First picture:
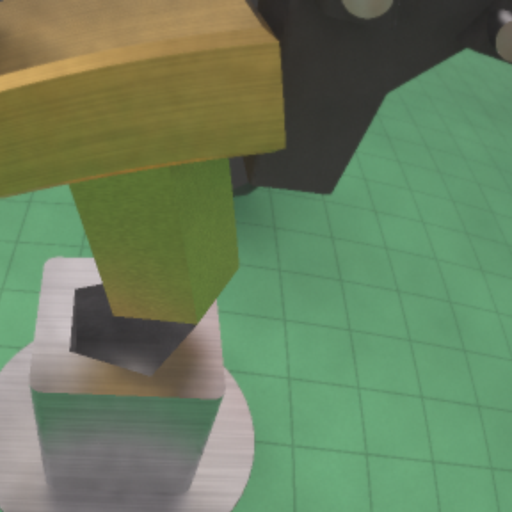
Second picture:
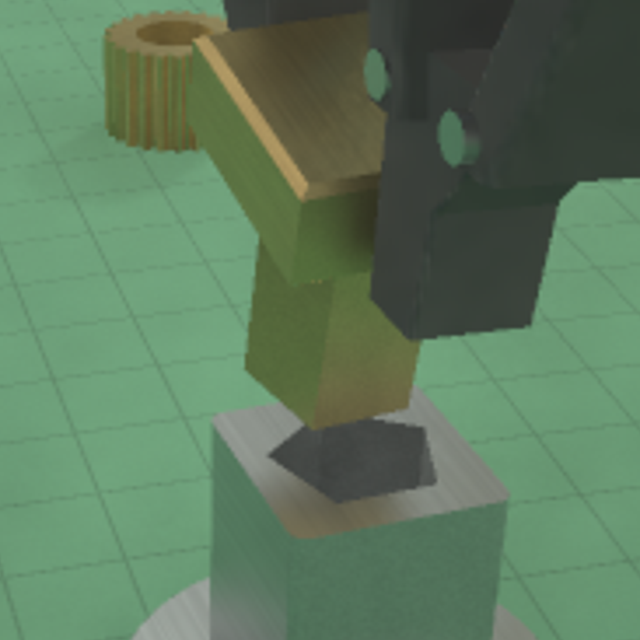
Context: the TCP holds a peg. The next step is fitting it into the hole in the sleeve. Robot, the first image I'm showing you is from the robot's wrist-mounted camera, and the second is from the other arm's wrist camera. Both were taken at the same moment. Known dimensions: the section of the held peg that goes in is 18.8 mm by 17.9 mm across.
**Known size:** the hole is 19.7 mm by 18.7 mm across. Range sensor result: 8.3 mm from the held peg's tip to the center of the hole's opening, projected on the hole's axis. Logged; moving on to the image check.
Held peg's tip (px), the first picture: (169, 277)
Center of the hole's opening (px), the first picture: (128, 321)
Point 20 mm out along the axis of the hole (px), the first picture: (136, 217)
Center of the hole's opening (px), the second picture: (357, 455)
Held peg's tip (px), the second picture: (331, 371)
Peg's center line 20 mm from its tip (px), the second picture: (352, 235)
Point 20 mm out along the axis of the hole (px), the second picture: (366, 298)
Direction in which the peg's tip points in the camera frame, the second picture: [-0.05, 0.57, 0.82]
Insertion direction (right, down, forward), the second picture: [0.01, 0.75, 0.66]
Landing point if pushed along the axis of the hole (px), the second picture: (328, 434)
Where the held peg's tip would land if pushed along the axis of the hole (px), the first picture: (163, 315)

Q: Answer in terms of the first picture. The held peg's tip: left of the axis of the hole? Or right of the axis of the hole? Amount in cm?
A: 0.5 cm right

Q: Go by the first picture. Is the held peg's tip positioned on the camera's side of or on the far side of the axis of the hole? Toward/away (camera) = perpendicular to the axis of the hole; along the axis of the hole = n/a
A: Far side

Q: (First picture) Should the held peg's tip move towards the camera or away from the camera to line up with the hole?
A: Towards

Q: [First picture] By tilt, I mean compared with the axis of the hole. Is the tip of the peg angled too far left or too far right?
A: Too far right

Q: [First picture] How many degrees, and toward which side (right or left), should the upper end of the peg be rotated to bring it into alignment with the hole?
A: 14.4° to the right

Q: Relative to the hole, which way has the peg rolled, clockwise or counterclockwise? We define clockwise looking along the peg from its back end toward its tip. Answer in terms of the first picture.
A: Counterclockwise

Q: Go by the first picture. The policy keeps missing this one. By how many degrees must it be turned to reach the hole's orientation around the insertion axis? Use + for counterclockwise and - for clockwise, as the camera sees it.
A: -1.9°

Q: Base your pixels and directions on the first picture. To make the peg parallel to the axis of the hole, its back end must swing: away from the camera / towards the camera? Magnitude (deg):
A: 0.0°

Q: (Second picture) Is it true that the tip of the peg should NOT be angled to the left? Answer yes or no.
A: yes

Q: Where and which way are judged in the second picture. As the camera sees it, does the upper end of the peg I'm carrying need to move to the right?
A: No

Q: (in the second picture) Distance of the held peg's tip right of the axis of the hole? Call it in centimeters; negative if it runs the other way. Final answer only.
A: -0.3

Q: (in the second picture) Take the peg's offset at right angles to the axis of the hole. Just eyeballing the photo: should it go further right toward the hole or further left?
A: It should go further right.
